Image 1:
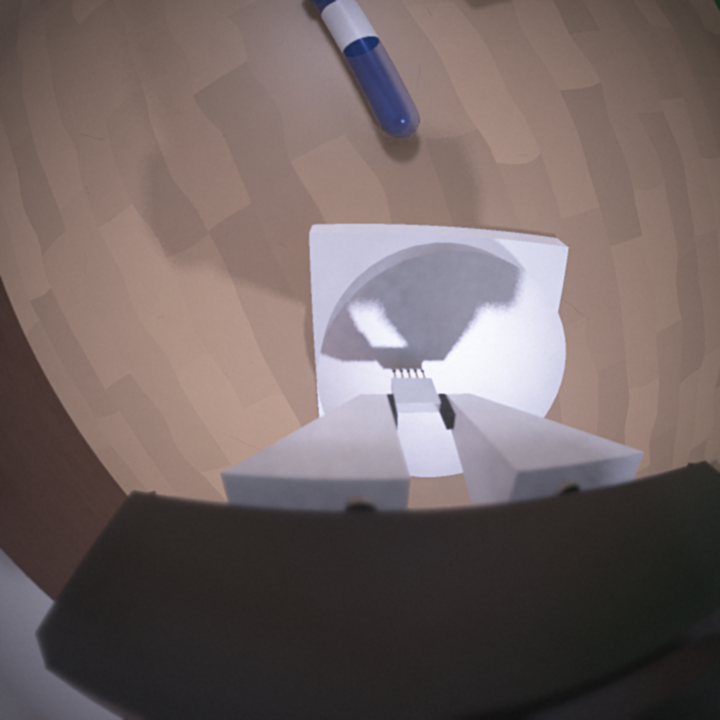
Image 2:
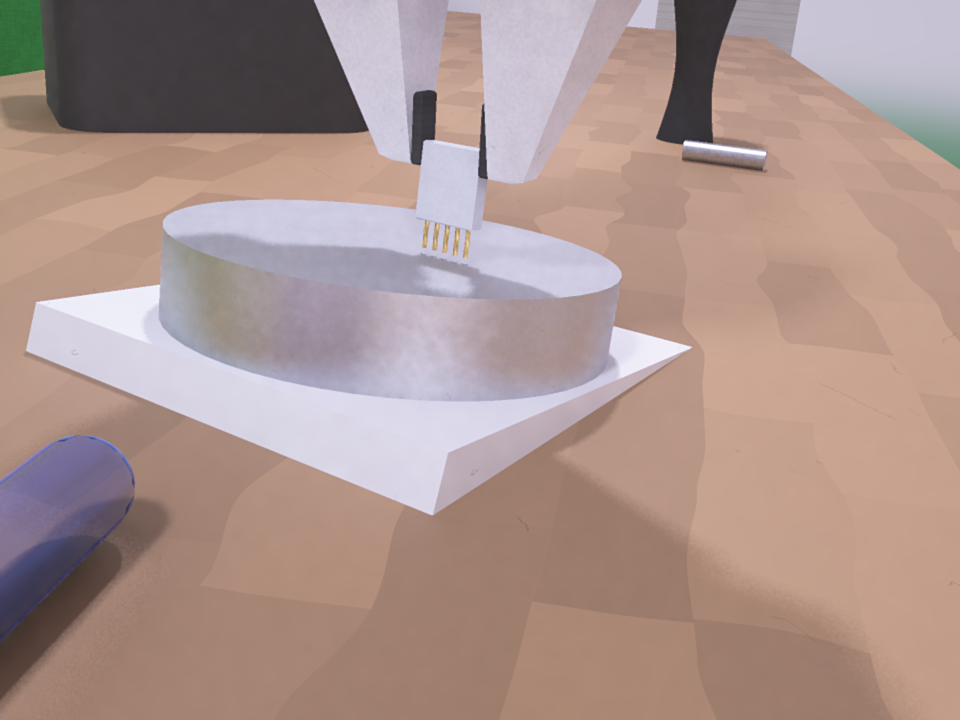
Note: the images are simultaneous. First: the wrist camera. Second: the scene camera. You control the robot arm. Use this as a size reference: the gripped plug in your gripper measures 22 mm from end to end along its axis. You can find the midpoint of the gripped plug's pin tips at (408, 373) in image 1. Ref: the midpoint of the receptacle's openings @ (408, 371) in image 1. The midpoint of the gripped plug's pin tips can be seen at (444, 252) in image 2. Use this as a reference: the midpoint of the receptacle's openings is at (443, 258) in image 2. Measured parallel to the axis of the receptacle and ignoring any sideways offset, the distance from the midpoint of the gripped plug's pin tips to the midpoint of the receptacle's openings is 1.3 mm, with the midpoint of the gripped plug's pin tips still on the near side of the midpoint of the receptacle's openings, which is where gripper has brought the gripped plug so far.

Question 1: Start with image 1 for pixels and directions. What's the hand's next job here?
It's lined up and straight, so slide it straight in.
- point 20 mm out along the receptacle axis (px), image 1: (416, 403)
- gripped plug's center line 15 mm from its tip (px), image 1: (414, 396)
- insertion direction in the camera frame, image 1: [0.00, -0.45, 0.89]
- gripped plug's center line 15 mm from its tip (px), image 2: (453, 178)
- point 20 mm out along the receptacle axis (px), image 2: (455, 159)
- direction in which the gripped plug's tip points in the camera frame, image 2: [-0.12, 0.95, 0.27]
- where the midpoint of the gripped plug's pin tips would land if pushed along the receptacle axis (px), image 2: (443, 259)
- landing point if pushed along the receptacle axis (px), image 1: (408, 371)
